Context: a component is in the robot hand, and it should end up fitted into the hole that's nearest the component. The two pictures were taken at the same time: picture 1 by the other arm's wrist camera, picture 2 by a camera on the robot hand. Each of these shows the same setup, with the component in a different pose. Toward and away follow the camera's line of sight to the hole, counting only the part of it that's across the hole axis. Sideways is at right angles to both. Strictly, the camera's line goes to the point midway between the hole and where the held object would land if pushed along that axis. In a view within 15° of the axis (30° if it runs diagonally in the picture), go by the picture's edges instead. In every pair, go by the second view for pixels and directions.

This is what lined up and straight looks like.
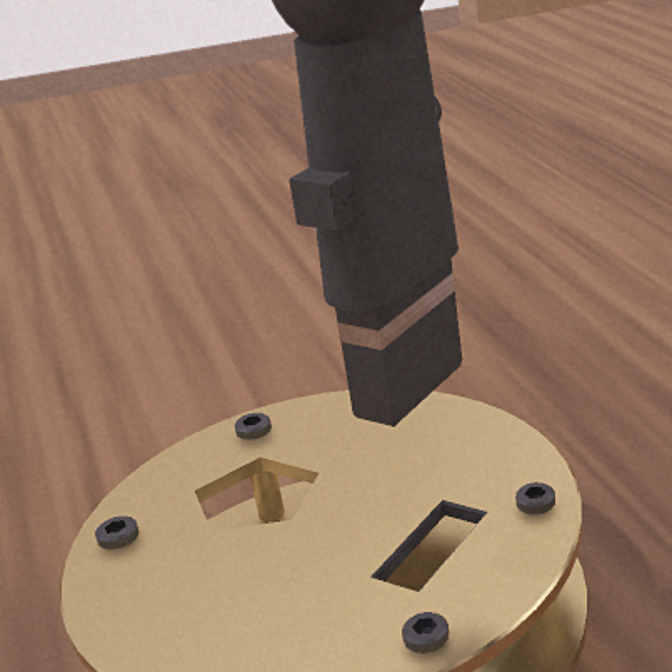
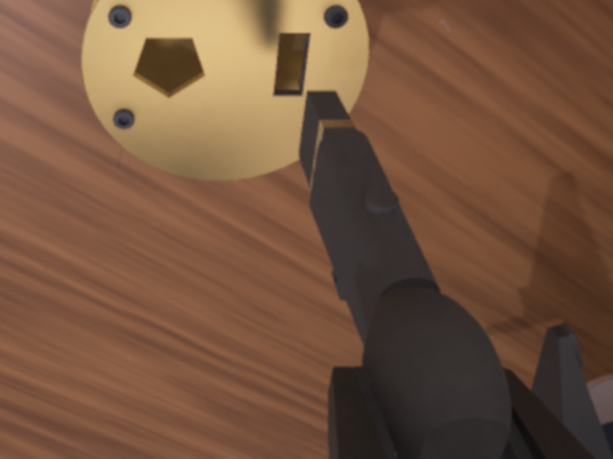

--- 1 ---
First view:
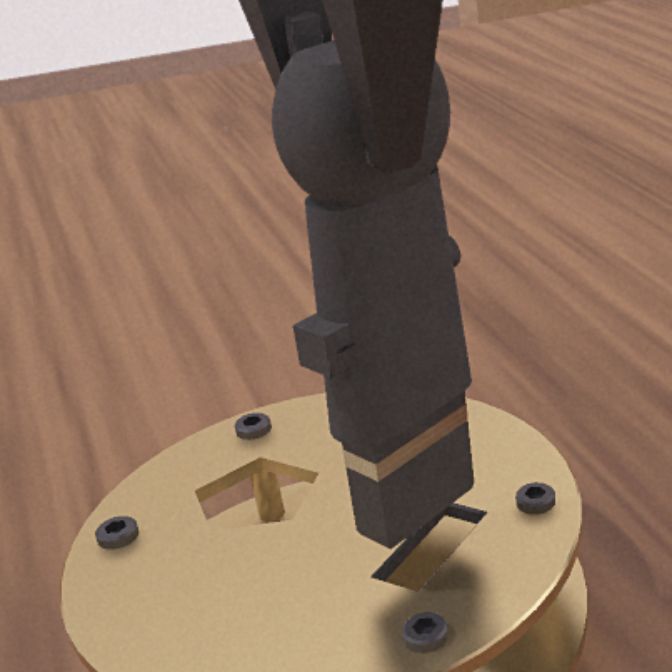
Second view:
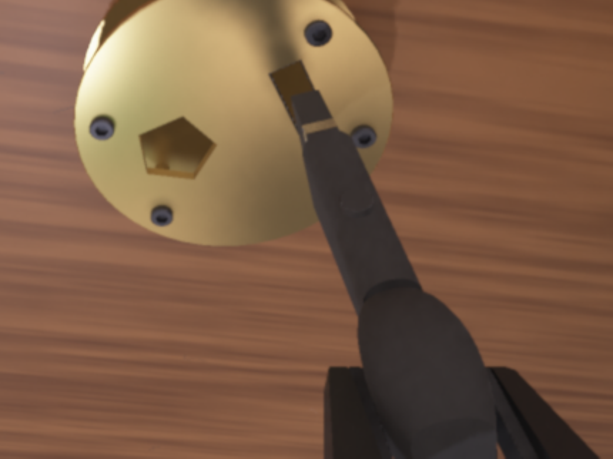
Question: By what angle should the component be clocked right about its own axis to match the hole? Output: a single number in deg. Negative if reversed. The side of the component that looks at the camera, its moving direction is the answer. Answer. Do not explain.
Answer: -11
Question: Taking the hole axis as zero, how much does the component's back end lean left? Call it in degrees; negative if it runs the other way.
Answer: 0
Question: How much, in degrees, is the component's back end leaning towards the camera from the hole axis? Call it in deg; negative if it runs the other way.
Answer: 0
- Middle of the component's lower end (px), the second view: [310, 123]
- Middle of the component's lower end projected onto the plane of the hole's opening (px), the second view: [302, 105]

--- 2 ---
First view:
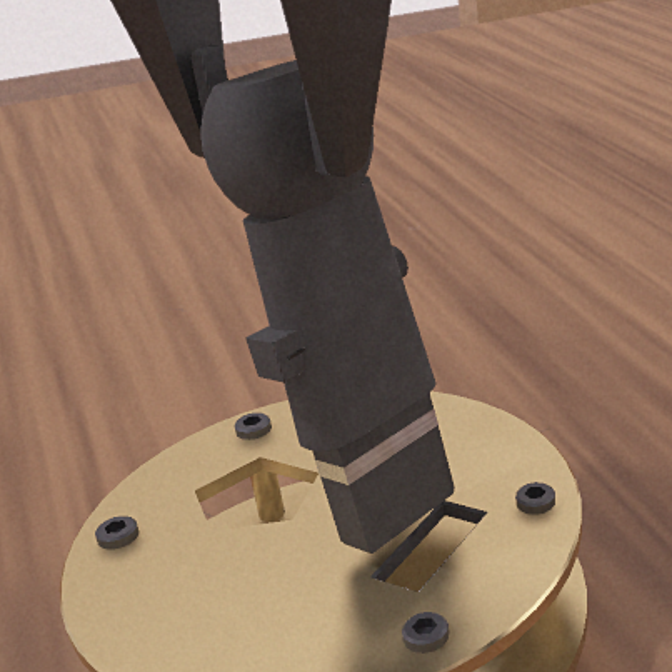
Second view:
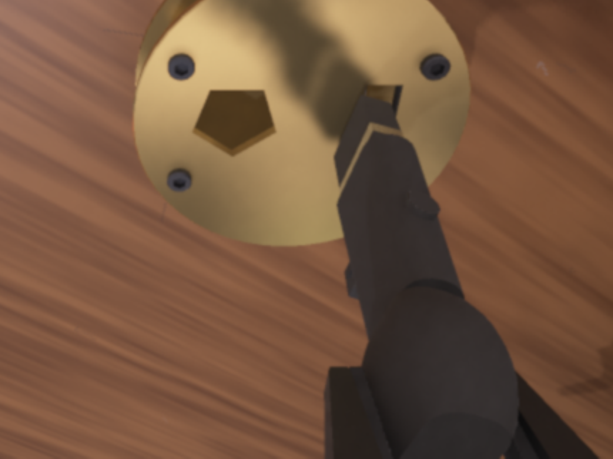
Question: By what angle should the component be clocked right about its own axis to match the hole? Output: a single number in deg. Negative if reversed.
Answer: -12
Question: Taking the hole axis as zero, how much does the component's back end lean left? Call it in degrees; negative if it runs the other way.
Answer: 7
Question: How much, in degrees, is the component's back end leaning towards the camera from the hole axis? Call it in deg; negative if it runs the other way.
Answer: 6
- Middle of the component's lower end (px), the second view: [360, 128]
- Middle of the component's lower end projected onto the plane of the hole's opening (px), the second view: [355, 120]

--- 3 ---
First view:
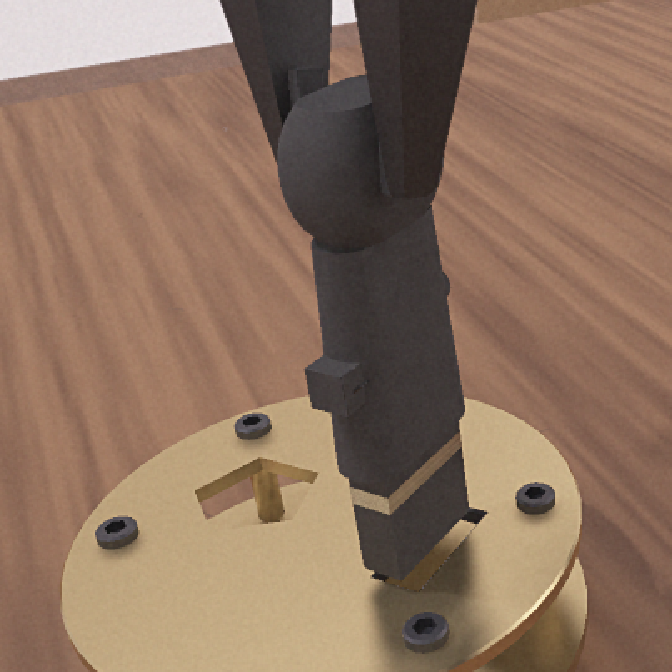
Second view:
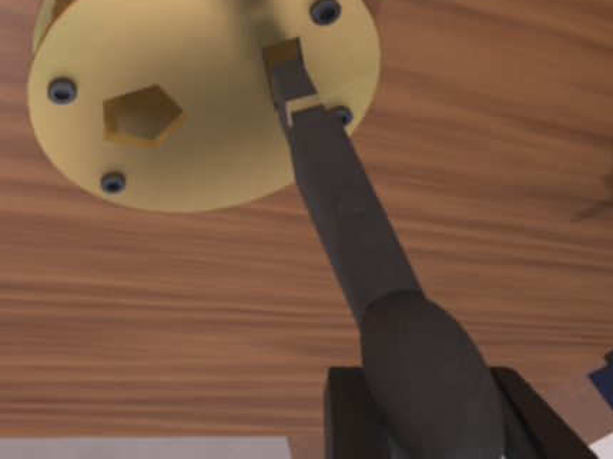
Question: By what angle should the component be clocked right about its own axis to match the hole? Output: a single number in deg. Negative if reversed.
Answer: -2
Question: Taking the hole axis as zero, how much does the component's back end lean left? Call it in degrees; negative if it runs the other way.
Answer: 0
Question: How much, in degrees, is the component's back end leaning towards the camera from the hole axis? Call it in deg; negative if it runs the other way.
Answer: 0
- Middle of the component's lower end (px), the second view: [288, 89]
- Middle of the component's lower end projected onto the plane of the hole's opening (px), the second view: [285, 83]
